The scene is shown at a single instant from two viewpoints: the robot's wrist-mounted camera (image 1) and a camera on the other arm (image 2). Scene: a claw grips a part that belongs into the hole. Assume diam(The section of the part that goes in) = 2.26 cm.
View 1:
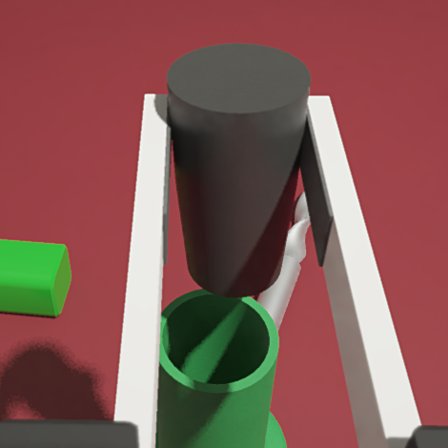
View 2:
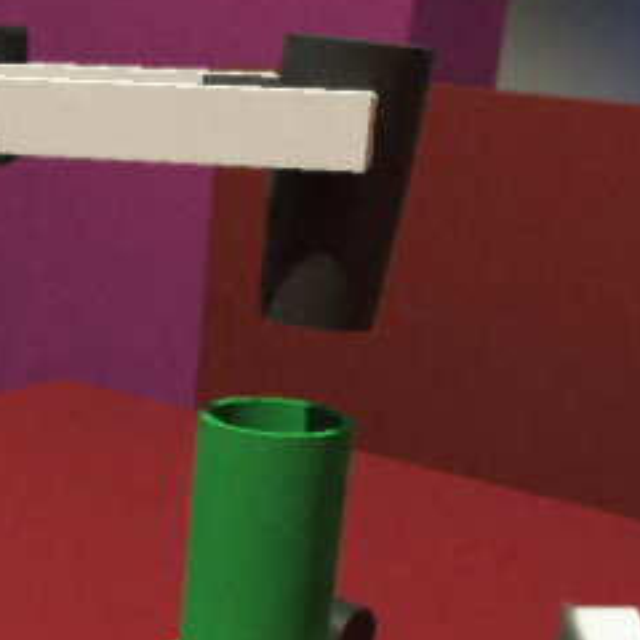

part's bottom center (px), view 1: (234, 262)
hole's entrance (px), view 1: (215, 336)
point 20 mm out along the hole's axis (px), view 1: (218, 274)
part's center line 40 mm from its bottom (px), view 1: (237, 92)
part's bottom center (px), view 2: (315, 319)
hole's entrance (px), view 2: (275, 416)
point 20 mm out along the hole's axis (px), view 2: (287, 299)
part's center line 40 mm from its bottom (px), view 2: (356, 63)
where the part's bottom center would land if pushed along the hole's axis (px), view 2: (303, 424)
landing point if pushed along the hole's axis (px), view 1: (230, 317)
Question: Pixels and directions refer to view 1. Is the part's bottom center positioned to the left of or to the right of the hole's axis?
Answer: right
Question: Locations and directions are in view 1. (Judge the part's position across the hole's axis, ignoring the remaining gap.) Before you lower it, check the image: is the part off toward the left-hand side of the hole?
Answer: No
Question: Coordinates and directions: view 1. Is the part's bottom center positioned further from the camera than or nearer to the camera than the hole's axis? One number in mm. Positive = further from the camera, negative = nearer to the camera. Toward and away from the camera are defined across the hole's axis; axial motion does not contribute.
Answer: 5.4
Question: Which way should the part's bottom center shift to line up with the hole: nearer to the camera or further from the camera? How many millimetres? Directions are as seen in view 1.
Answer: nearer, 5.4 mm
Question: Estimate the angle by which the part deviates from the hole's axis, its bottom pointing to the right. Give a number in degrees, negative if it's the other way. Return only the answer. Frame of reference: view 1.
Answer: 2
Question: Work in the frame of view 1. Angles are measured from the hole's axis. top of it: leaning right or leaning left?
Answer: left
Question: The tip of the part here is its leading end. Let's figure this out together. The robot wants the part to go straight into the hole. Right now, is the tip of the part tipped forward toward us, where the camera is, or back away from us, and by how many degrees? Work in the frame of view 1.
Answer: Forward toward us, 3 degrees.
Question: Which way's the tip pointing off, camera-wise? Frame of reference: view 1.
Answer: Toward the camera.
